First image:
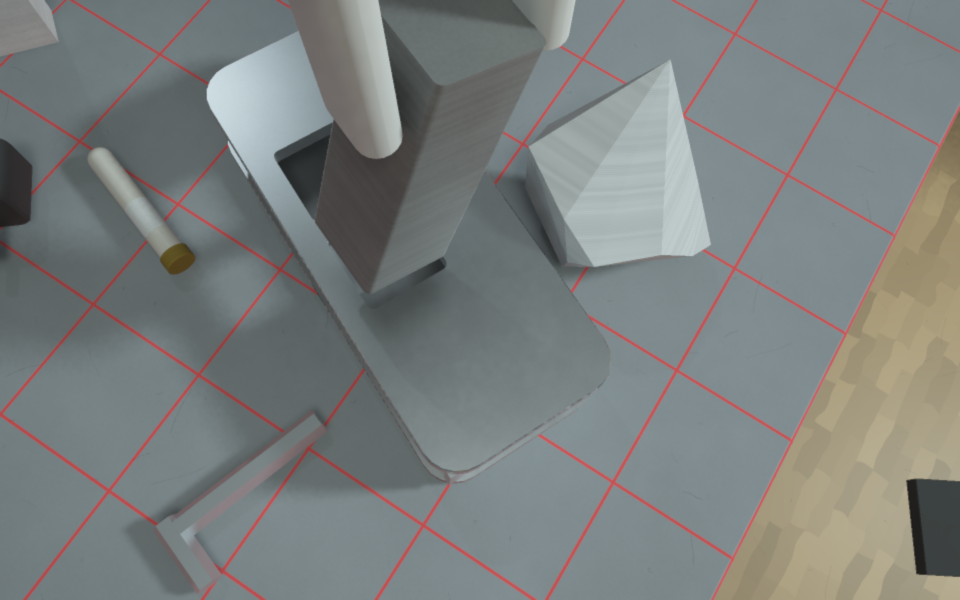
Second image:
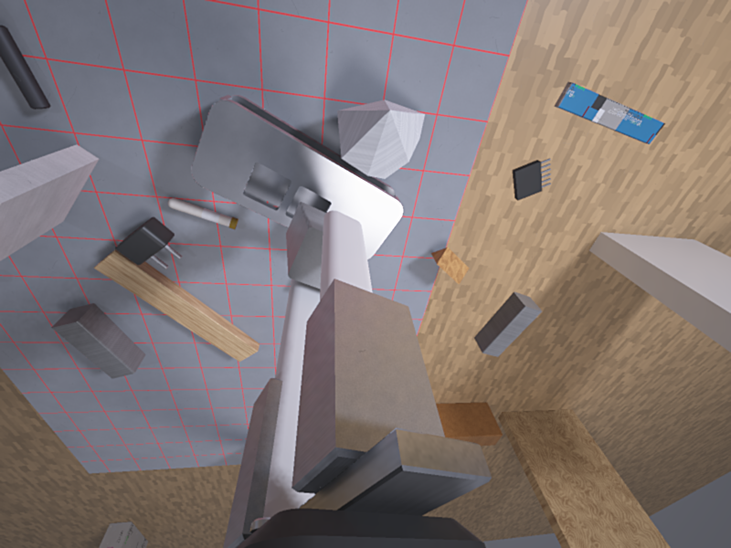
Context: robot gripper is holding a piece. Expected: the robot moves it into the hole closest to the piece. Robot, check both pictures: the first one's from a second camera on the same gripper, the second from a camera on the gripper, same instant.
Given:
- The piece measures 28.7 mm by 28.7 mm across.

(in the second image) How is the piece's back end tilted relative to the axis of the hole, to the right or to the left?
Right
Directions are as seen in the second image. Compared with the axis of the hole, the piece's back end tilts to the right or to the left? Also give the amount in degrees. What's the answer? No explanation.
5 deg right
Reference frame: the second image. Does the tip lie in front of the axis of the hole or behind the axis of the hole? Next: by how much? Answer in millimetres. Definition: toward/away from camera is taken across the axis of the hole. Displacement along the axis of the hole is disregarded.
4 mm behind
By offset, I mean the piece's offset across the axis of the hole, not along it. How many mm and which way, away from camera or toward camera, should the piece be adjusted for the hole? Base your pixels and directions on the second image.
4 mm toward the camera.
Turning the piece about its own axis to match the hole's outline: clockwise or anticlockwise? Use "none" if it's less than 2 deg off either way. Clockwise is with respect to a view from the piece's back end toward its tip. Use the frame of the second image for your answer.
Clockwise
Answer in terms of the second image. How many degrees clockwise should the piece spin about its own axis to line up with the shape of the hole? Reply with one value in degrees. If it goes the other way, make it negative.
3
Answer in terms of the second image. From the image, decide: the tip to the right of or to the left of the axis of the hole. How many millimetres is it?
2 mm right
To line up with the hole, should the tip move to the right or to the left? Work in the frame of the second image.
Left
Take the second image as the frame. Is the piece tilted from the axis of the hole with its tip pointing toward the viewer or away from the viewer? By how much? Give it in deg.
15 deg away
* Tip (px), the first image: x=380, y=236
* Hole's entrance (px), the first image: x=386, y=252
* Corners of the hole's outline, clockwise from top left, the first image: x=324, y=238, x=402, y=195, x=449, y=265, x=370, y=311
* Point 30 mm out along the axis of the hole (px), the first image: x=380, y=213
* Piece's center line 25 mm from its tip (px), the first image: x=396, y=188
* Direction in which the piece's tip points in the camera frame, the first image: [-0.27, 0.44, 0.86]
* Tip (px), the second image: x=310, y=226
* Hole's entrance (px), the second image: x=308, y=208
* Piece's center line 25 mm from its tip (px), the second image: x=313, y=233
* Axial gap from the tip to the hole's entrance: 24 mm
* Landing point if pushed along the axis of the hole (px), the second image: x=310, y=213
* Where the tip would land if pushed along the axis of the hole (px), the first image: x=385, y=264
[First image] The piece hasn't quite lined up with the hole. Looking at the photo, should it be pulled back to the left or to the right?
It should be pulled back to the right.
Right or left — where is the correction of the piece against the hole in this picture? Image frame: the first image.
Right
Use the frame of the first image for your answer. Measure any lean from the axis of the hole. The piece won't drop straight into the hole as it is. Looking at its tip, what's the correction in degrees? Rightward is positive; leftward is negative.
+14°
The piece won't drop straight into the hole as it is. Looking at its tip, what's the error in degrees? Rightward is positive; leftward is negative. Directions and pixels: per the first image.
-14°
